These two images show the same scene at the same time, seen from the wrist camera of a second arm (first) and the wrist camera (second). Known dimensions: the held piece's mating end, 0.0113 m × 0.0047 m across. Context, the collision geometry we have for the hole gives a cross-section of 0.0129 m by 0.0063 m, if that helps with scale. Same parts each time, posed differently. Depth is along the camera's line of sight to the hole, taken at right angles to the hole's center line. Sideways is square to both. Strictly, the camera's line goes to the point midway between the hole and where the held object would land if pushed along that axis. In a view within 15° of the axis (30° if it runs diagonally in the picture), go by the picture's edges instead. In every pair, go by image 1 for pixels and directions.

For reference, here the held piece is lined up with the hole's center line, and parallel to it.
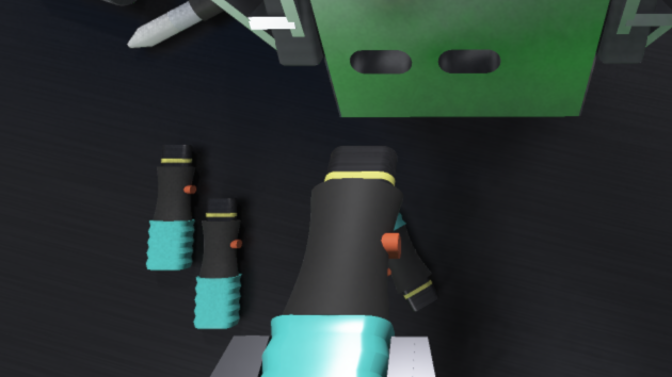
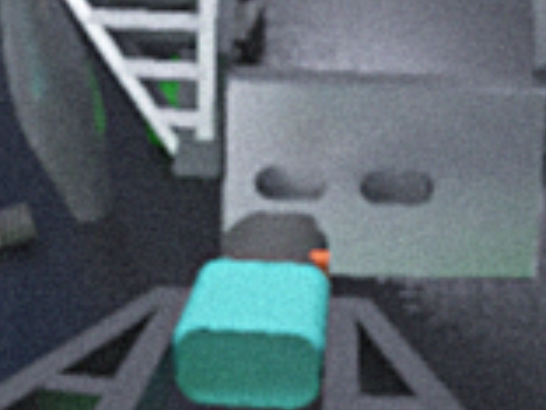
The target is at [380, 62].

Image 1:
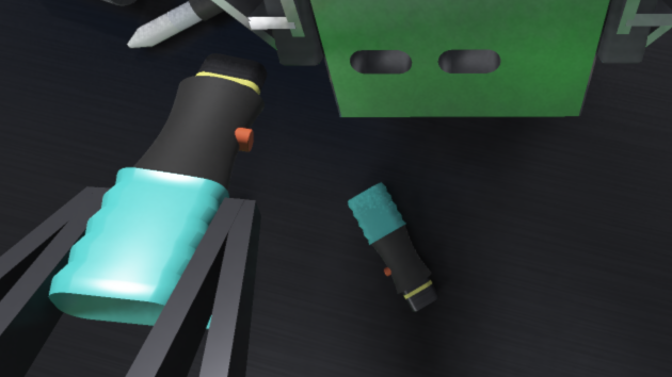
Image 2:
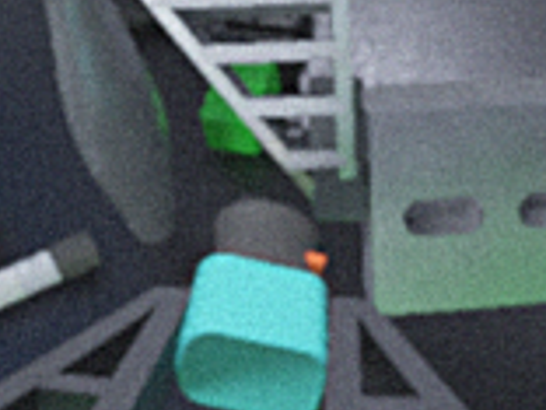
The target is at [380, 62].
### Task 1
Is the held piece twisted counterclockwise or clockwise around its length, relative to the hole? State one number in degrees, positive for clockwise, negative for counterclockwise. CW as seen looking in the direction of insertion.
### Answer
16
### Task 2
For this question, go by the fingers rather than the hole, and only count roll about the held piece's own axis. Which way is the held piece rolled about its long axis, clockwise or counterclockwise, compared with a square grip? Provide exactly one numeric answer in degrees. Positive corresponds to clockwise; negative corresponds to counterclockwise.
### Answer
12
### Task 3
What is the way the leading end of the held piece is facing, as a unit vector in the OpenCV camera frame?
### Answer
[0.01, -0.74, 0.67]

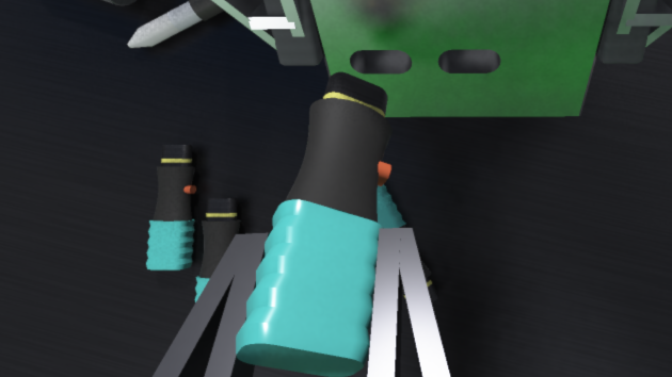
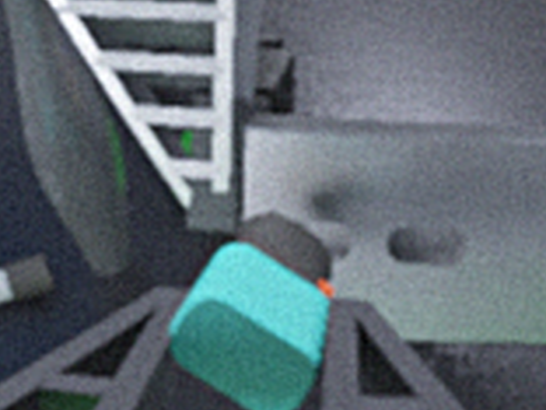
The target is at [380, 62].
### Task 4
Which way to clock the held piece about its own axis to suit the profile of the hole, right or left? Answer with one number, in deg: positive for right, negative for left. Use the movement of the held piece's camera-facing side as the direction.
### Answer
-31
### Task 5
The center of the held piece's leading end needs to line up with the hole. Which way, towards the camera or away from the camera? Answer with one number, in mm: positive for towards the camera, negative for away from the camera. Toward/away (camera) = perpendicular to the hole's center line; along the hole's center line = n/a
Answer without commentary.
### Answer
-3
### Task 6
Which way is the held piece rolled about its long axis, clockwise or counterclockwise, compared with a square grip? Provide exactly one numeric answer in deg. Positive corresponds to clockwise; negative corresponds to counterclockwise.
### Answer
31
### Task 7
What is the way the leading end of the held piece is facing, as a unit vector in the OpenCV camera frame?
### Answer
[0.01, -0.74, 0.67]

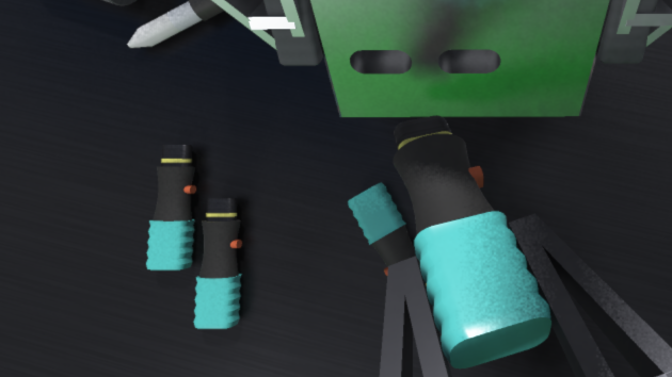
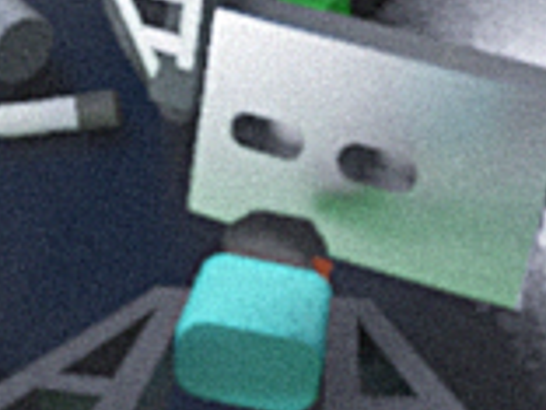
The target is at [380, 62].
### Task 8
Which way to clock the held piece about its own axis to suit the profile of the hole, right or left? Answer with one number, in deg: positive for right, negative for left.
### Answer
0
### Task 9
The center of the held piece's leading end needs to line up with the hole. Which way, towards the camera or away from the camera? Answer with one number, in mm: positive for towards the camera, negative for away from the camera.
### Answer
8
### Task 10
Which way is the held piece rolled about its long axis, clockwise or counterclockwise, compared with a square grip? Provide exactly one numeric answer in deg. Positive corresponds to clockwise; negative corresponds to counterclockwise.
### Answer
9
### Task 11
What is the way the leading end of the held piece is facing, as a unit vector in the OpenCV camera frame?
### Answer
[-0.27, -0.62, 0.74]
